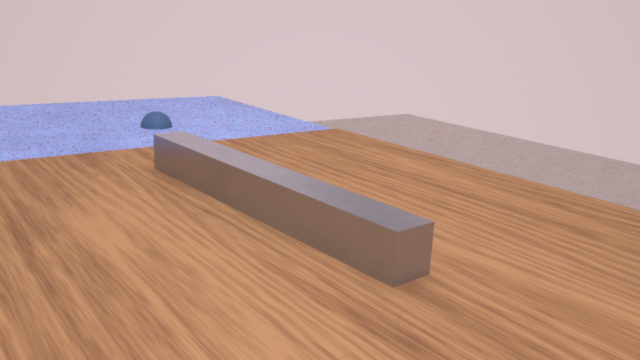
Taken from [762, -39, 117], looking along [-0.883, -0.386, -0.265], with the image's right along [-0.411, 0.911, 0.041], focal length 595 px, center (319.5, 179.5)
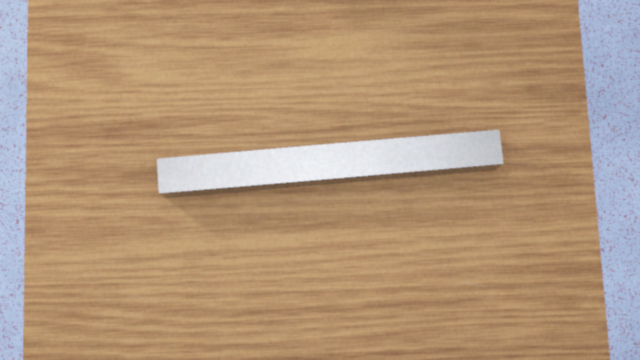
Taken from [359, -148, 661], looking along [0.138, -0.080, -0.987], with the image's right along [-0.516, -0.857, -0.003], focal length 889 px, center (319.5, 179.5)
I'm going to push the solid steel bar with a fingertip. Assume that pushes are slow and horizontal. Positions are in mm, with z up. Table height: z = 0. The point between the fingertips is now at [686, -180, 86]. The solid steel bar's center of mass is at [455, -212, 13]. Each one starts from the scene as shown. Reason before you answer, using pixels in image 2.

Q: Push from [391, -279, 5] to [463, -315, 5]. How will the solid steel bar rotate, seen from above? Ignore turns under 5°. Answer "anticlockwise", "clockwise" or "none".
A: Center of mass: [329, 164]
Path: [451, 194] to [439, 88]
Looking along the push, its line passes 88 mm right of the center of mass.
Pushing on the right turns it counterclockwise.
Answer: anticlockwise

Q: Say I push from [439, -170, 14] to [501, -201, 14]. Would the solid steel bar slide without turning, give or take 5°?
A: Center of mass: [329, 164]
Path: [292, 211] to [284, 119]
Looking along the push, its line passes 31 mm left of the center of mass.
Pushing on the left turns it clockwise.
Answer: No

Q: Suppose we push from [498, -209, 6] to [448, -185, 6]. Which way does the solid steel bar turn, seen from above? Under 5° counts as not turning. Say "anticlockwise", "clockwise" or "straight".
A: Center of mass: [329, 164]
Path: [297, 120] to [303, 193]
Looking along the push, its line passes 21 mm right of the center of mass.
Pushing on the right turns it counterclockwise.
Answer: anticlockwise

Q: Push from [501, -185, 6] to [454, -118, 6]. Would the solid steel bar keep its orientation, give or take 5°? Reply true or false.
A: Center of mass: [329, 164]
Path: [267, 134] to [221, 232]
Looking along the push, its line passes 53 mm right of the center of mass.
Pushing on the right turns it counterclockwise.
Answer: false

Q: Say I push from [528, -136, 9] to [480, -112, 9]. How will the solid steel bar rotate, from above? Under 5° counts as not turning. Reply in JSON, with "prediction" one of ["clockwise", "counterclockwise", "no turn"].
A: Center of mass: [329, 164]
Path: [192, 135] to [196, 206]
Looking along the push, its line passes 101 mm right of the center of mass.
Pushing on the right turns it counterclockwise.
Answer: {"prediction": "counterclockwise"}
